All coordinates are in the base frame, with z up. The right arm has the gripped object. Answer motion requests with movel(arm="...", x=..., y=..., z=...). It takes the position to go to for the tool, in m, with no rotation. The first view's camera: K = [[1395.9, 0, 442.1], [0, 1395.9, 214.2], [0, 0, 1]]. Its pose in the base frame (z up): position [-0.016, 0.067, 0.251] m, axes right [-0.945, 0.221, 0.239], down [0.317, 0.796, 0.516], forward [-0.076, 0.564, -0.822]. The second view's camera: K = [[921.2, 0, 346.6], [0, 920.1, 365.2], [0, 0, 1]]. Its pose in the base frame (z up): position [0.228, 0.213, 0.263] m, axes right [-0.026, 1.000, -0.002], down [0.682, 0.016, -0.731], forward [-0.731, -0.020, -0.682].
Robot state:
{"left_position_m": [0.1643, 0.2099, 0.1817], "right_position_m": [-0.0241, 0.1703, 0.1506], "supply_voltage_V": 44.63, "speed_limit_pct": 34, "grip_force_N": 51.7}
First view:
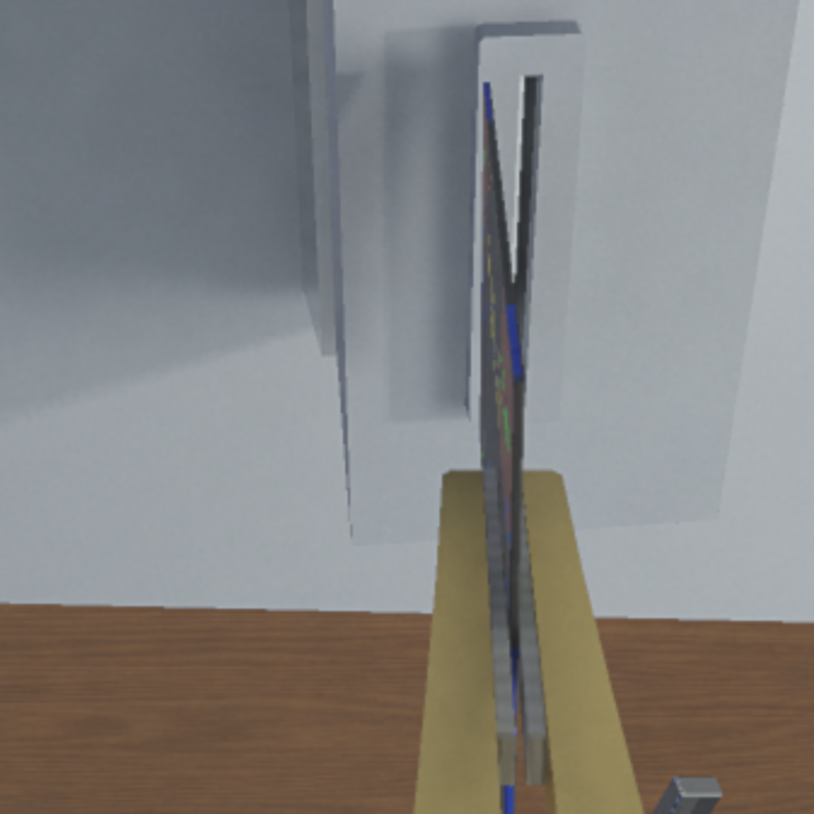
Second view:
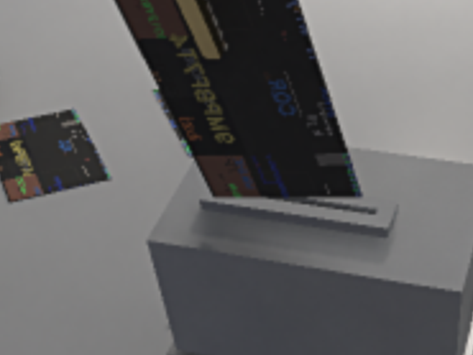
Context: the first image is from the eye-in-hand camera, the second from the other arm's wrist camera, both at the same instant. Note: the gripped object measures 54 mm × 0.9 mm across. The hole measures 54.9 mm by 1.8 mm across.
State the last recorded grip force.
51.7 N

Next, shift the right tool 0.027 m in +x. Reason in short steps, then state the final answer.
Now at [-0.0241, 0.1703, 0.1506]
Move by [0.0270, 0.0000, 0.0000]
x: -0.0241 + 0.0270 = 0.0029
y: 0.1703 + 0.0000 = 0.1703
z: 0.1506 + 0.0000 = 0.1506
Answer: movel(arm="right", x=0.0029, y=0.1703, z=0.1506)
